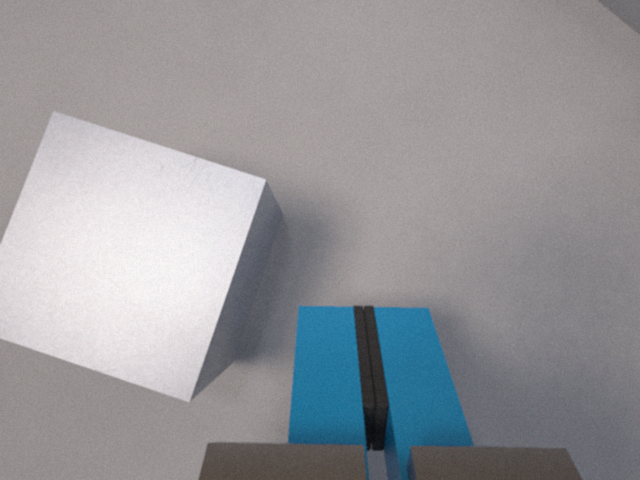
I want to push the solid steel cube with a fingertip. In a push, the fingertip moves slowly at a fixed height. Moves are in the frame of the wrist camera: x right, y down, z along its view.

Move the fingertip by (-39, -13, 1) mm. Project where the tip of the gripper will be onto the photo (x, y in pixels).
(192, 269)

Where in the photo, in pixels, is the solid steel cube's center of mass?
(159, 258)

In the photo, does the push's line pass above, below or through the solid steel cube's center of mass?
Through it

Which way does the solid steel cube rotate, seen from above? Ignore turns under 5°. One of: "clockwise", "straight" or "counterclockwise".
straight

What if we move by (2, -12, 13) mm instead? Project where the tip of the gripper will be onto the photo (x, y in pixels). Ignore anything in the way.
(366, 268)

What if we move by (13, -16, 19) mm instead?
(403, 253)

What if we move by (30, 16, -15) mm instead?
(520, 422)

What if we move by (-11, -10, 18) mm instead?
(313, 276)

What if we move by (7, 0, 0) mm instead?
(389, 325)

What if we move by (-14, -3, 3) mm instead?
(303, 309)

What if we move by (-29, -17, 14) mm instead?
(246, 252)
